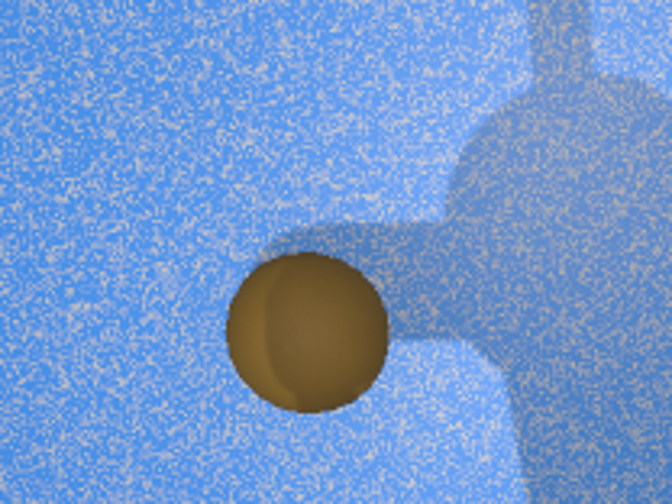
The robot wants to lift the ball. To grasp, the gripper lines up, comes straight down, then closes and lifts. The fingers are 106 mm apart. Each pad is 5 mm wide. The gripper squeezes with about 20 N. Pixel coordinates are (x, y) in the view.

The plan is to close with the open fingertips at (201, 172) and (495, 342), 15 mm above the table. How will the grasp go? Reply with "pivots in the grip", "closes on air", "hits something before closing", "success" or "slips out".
slips out
